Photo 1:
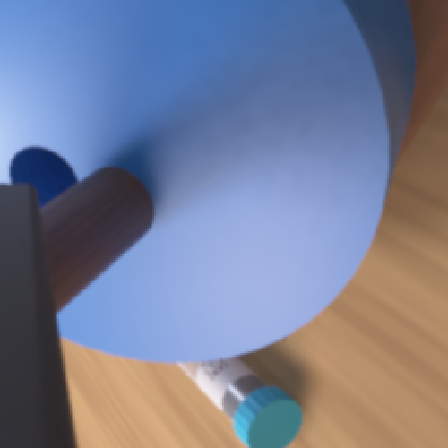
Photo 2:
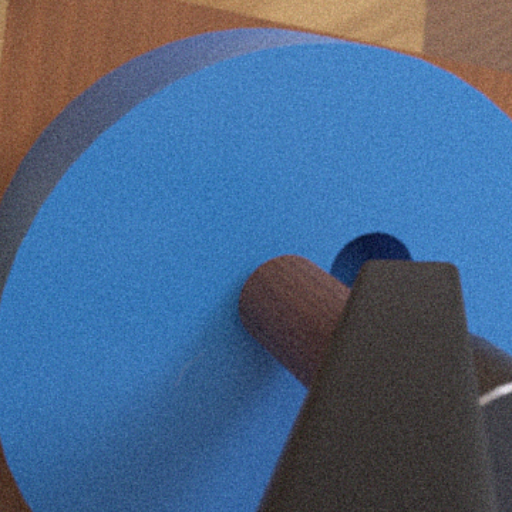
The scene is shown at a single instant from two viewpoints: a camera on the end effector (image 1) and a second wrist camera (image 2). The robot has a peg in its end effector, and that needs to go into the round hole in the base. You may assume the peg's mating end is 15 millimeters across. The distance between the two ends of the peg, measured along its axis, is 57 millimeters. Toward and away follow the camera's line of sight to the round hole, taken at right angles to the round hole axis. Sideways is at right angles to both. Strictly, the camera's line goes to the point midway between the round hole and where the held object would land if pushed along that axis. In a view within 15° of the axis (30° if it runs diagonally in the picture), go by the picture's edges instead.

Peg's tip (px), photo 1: (117, 204)
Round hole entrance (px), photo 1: (43, 182)
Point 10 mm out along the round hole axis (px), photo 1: (18, 208)
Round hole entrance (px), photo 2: (372, 277)
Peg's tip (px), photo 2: (283, 299)
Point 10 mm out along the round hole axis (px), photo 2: (397, 295)
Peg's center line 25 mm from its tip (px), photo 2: (360, 364)
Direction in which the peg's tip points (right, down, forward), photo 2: [-0.57, -0.32, 0.76]
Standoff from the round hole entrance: 1.2 mm
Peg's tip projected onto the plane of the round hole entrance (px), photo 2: (280, 296)
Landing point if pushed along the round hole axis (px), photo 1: (120, 201)
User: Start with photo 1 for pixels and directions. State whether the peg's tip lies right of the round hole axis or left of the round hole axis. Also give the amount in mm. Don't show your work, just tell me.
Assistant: 13.2 mm right
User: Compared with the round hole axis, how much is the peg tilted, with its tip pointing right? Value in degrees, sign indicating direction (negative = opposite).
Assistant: +8
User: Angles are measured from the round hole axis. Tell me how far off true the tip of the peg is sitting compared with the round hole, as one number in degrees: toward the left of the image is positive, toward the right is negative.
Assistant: -8°
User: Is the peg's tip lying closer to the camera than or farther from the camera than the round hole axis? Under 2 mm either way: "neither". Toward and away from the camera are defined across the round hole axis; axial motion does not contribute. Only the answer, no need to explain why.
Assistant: Closer
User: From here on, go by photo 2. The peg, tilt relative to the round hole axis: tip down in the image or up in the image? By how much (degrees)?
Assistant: 5° up
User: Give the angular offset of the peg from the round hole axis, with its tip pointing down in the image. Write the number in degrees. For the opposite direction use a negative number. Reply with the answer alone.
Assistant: -5
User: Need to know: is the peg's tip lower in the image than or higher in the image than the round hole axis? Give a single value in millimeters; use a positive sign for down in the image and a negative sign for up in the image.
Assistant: +0.7
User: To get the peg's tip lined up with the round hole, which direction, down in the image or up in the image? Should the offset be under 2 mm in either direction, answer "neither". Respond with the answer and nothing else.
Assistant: neither
